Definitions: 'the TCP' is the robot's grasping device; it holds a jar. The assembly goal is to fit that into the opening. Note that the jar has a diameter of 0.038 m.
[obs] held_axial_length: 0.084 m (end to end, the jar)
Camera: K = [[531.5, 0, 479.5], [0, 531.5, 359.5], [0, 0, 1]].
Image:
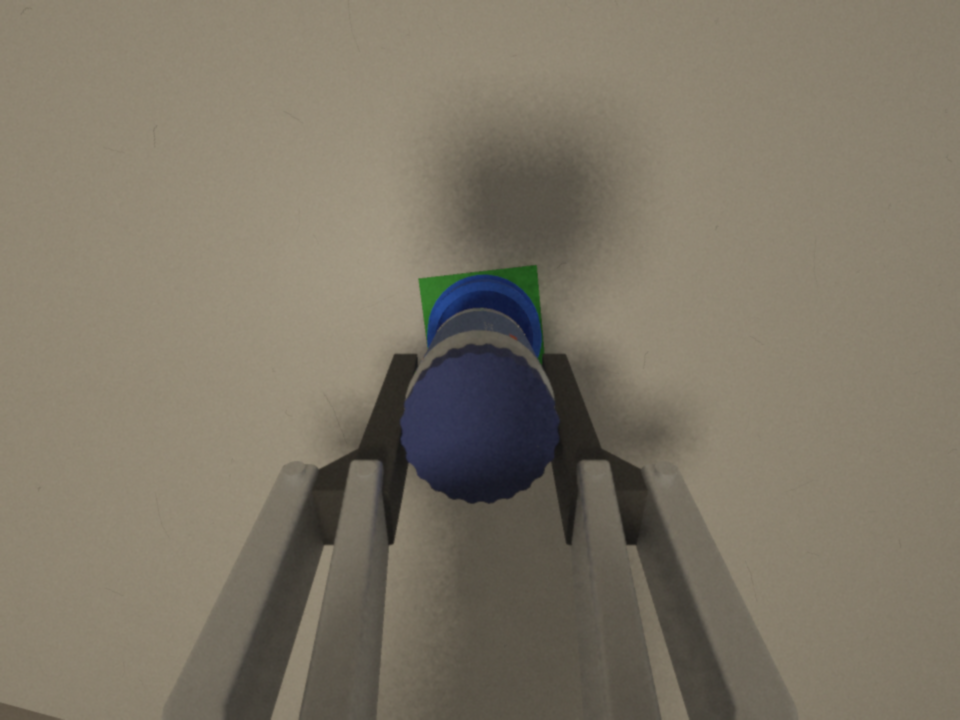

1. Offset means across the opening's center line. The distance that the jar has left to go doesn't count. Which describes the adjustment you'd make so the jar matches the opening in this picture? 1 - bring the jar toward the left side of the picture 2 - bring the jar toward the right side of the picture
2
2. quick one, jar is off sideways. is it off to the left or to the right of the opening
to the left
